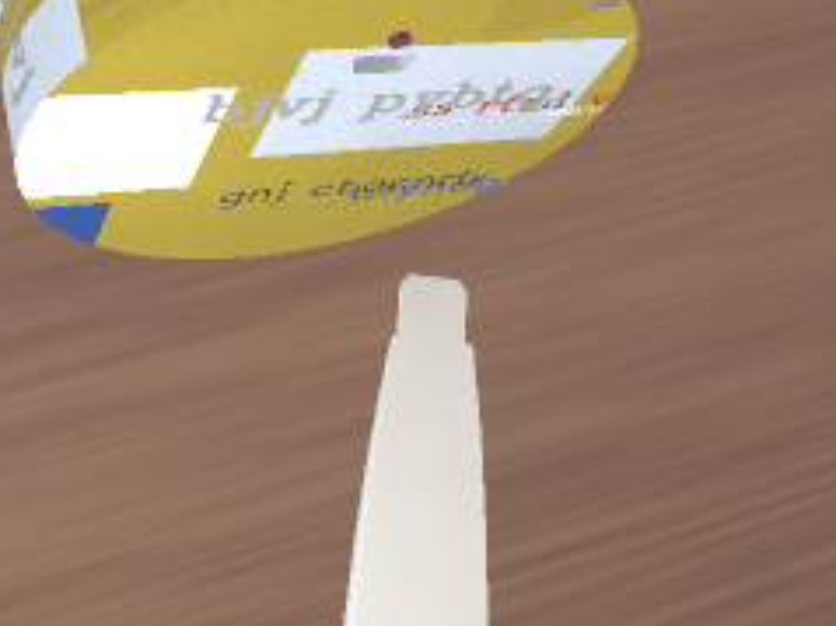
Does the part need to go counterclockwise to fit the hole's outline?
No
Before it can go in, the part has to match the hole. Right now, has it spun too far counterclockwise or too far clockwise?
counterclockwise
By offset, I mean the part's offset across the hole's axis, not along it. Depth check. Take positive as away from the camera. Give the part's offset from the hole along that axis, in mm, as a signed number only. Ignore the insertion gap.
-1.3
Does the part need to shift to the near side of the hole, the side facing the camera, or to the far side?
far
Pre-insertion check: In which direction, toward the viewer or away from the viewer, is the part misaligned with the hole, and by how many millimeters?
Toward the viewer, 1.3 mm
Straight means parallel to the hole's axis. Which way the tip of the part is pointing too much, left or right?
It points too much to the right.
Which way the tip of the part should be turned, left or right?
It should be turned to the left.
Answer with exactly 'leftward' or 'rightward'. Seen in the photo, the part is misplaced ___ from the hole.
leftward
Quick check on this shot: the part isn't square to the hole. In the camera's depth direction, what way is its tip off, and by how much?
Away from the camera, 14°
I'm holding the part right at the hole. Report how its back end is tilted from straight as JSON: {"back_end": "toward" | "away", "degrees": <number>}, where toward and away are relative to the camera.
{"back_end": "toward", "degrees": 14}
